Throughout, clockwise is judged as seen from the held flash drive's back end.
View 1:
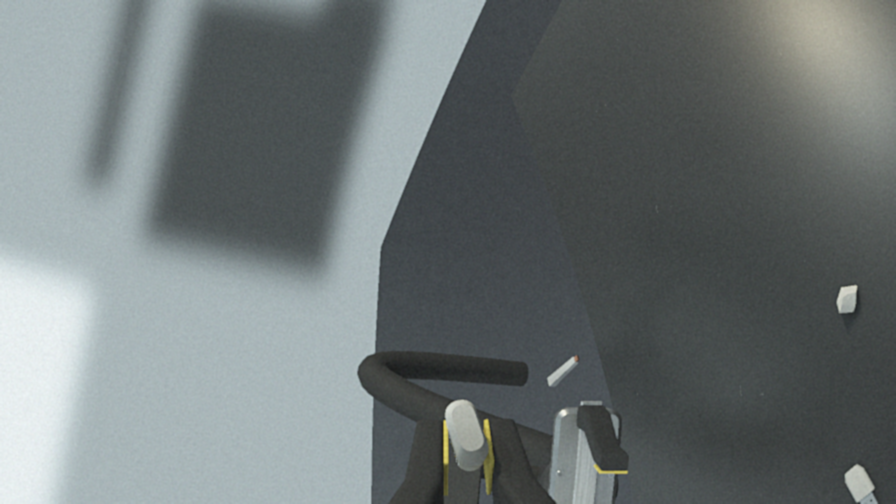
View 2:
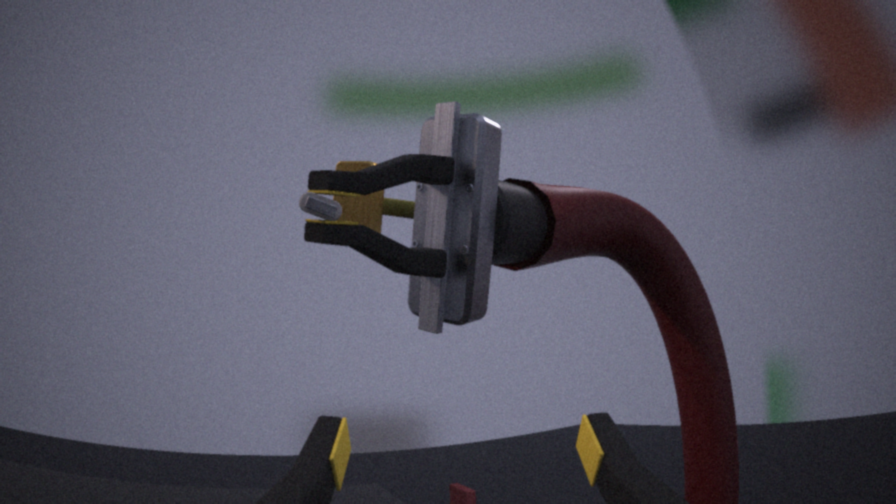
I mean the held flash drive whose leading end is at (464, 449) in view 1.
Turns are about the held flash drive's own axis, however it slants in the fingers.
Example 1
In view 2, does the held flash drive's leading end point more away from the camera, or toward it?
toward
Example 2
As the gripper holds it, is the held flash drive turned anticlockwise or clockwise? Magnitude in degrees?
anticlockwise, 17 degrees
